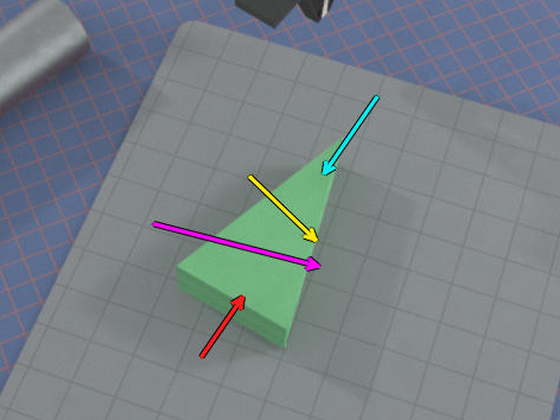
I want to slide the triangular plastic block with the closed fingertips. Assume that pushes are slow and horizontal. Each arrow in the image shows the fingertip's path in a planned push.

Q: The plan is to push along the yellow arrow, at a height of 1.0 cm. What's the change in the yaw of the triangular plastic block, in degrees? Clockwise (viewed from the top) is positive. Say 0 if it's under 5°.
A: 35
